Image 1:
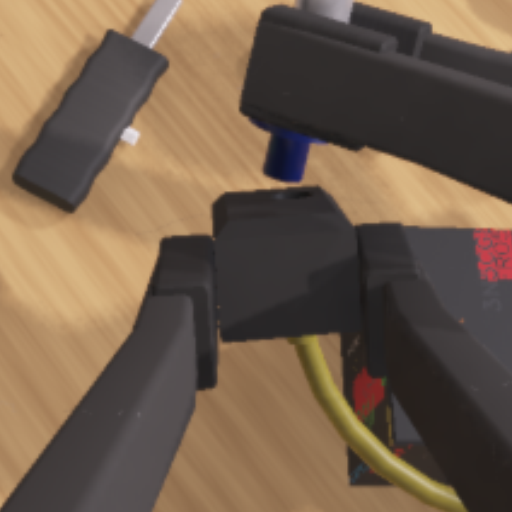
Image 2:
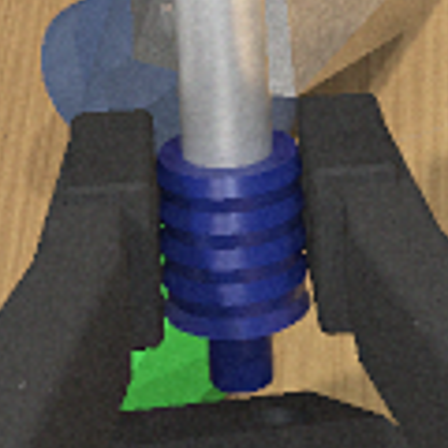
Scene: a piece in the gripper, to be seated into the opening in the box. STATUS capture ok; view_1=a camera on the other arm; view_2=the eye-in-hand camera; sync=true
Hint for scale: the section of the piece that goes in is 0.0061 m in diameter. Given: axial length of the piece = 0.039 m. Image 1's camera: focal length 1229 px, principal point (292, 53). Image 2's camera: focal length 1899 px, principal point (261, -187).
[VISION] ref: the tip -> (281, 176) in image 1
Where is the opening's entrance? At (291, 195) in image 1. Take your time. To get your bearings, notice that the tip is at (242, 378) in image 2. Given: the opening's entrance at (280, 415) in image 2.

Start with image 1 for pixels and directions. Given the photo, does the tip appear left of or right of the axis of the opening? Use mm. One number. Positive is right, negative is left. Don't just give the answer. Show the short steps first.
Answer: Tip at (281, 176), opening at (291, 195)
Gap along the axis ≈ 3.5 mm
Pushed straight in, it lands at (283, 199)
Its miss has a component of 8.8 px left
Scale that way ≈ 6.73 px/mm
Offset = 8.8 / 6.73 = 1.3 mm
Answer: -1.3
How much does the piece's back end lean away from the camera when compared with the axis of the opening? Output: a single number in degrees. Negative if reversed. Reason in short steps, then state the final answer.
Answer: If it were straight, the piece would be seen about 82° from end-on
It's seen about 73° from end-on
Its back end leans 82 - 73 = 9° closer to the camera, so its tip points farther from the camera
Answer: -9
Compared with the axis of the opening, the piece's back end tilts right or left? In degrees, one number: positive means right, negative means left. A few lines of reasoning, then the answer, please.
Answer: Tip at (281, 176)
20 mm back along its center line: (313, 45)
If it were straight, that would be at (272, 39)
The difference has a component of 39.6 px right
At about 6.88 px/mm, that's 39.6 / 6.88 = 5.8 mm
Its back end leans asin(5.8 / 20) = 17° that way, so its tip points left
Answer: 17
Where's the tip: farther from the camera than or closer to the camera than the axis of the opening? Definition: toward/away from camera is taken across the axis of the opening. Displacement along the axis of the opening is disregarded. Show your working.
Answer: Image 1: tip at (281, 176), opening at (291, 195)
Image 2: tip at (242, 378), opening at (280, 415)
Let g be the gap along the axis, d the offset away from image 1's camera, and s the offset to the right in image 1
s ≈ -1.3 mm
In image 1 it looks 2.9 mm out along the axis: 0.99 g + 0.16 d = 2.9
In image 2 it looks -3.5 mm across the axis (right is positive): 0.92 d + 0.39 s = -3.5
Solving: g = 3.5 mm, d = -3.3 mm
Answer: closer
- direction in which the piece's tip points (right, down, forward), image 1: [-0.23, 0.95, 0.20]
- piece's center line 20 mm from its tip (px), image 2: (229, 177)
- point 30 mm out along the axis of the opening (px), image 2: (273, 90)
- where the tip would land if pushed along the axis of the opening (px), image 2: (242, 416)
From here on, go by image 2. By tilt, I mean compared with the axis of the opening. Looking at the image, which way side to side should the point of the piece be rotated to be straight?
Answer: Left
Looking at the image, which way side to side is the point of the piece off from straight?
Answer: Right
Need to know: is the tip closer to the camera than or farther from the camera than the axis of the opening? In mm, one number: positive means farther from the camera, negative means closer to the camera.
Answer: 0.0
